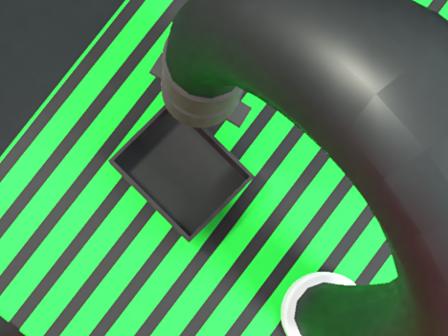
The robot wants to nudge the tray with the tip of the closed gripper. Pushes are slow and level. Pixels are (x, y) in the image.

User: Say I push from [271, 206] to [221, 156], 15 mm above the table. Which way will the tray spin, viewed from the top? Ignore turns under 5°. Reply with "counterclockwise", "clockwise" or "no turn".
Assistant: counterclockwise
